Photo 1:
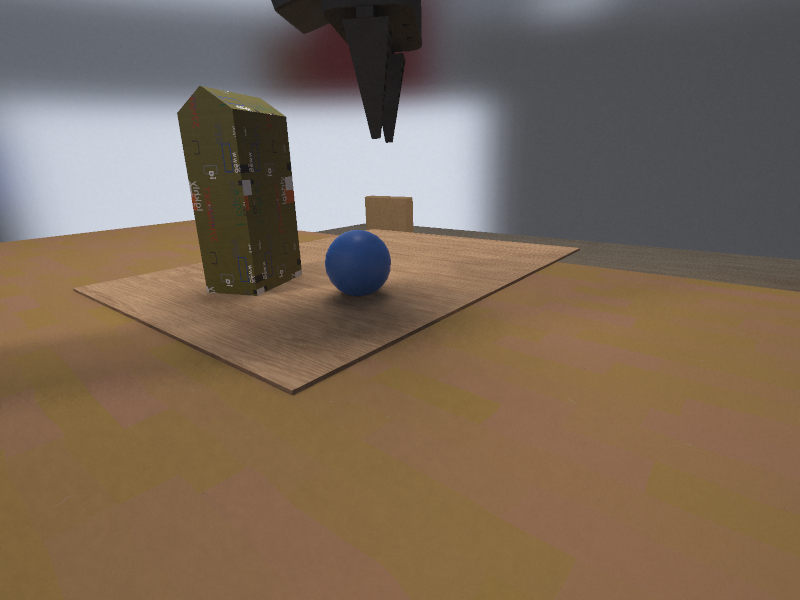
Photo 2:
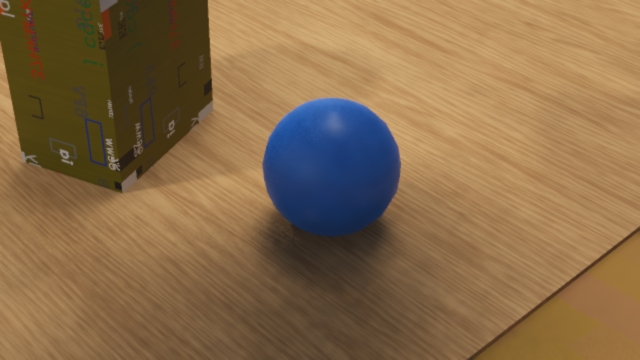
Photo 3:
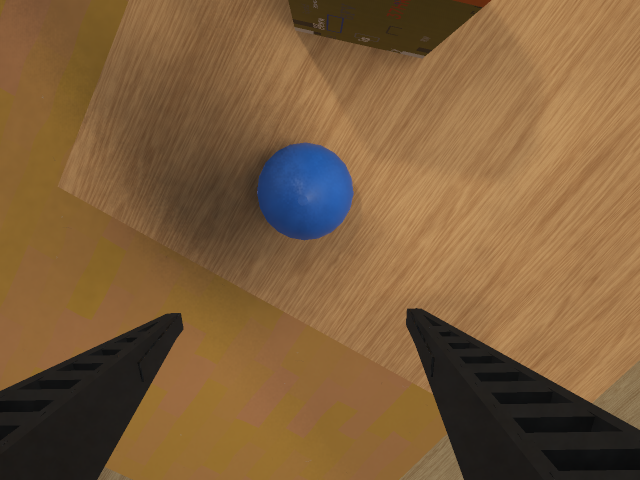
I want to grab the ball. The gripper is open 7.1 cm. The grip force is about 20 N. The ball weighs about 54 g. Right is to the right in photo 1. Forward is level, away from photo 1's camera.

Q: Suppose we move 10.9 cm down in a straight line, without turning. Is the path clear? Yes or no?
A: Yes
